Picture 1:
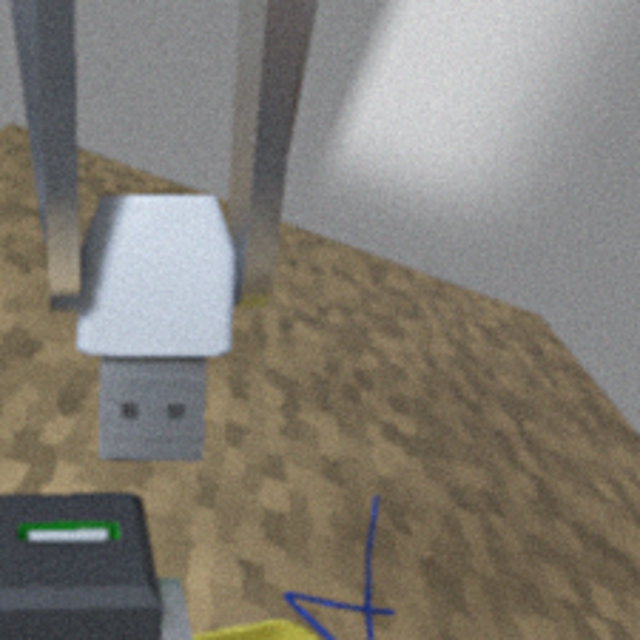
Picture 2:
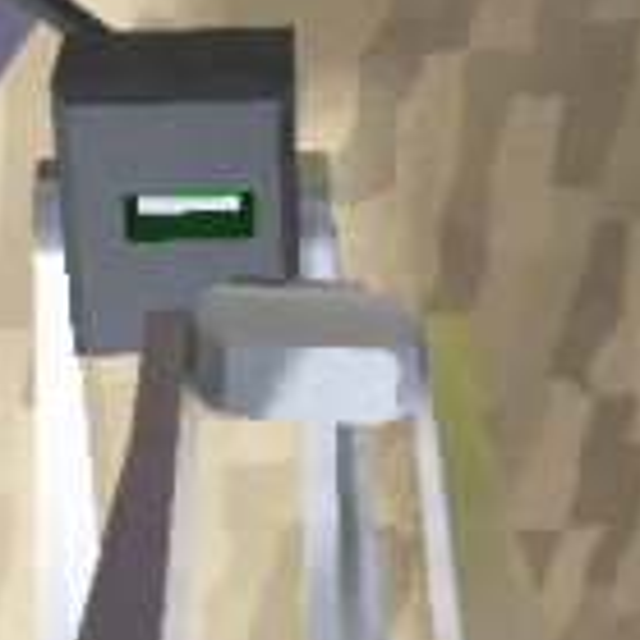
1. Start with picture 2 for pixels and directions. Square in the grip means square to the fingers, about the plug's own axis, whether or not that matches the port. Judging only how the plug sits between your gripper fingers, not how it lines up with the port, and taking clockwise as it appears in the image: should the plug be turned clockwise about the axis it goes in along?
No
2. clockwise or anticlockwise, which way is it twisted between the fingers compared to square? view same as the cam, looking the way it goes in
clockwise
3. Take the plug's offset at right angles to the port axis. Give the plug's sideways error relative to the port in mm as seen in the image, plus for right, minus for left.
+9.9 mm
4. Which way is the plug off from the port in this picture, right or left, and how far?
Right, 9.9 mm
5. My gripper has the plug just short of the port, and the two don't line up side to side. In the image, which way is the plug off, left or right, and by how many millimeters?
Right, 9.9 mm
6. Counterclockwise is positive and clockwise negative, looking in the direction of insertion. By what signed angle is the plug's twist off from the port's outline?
-4°
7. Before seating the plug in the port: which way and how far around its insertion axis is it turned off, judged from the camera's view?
clockwise 4°
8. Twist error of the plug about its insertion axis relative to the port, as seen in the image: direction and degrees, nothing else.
clockwise 4°
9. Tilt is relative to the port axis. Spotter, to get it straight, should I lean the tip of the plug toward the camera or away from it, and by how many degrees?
Toward the camera, 16°
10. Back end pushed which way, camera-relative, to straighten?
Away from the camera.
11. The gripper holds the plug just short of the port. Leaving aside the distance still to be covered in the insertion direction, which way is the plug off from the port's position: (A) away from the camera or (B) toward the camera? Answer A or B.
A
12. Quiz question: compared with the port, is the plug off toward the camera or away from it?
Away from it
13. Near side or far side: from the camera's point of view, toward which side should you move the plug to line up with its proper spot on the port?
Near side
